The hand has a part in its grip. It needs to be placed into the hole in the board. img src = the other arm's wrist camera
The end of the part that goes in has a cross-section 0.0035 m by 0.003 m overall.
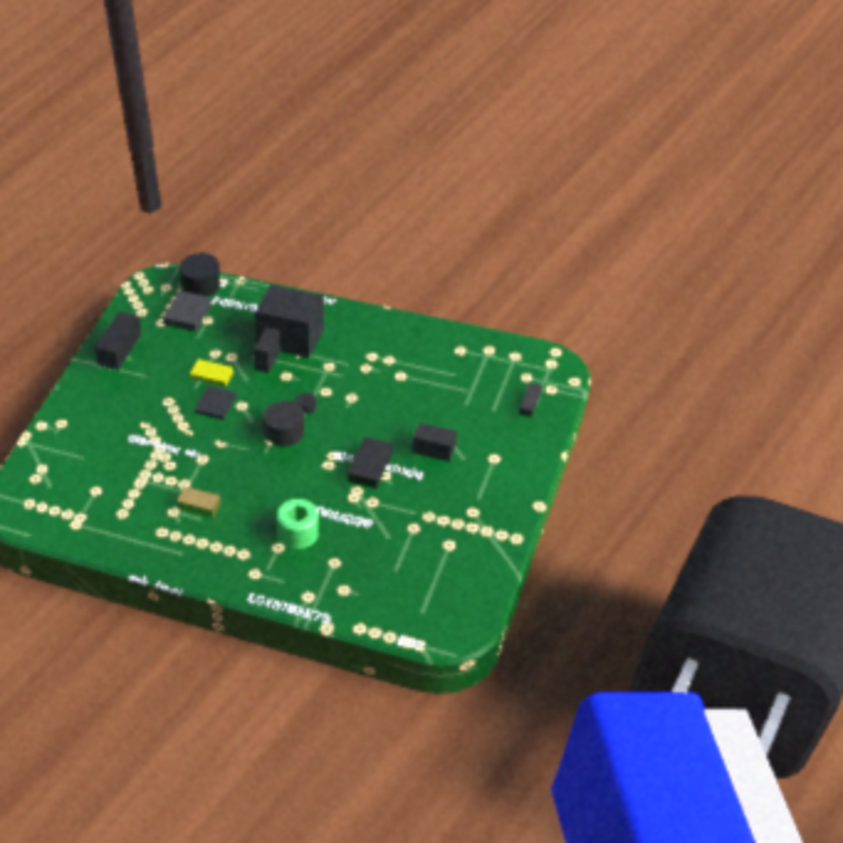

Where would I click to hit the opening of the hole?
[297, 512]

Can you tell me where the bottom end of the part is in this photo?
[150, 206]

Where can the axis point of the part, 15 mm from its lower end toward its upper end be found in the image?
[135, 113]

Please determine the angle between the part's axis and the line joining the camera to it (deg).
51

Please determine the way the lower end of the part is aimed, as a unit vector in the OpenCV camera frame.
[0.13, 0.53, 0.84]

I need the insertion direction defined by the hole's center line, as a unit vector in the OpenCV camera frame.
[0.08, 0.58, 0.81]

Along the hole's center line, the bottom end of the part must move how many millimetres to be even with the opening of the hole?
54 mm

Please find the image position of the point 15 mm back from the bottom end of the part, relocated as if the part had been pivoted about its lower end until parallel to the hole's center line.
[141, 109]

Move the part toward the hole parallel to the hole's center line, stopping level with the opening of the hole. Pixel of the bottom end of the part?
[177, 473]

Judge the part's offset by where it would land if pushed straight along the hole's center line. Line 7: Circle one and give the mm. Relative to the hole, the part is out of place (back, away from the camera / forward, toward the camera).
Back, away from the camera, 11 mm

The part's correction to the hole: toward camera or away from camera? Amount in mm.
Toward camera, 11 mm.

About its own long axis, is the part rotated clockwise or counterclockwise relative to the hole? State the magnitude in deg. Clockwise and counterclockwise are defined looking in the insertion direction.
Unclear from this view: somewhere between 13° clockwise and 24° counterclockwise. I'd look again from closer, or from another side.

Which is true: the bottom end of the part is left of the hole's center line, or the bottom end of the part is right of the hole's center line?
Left
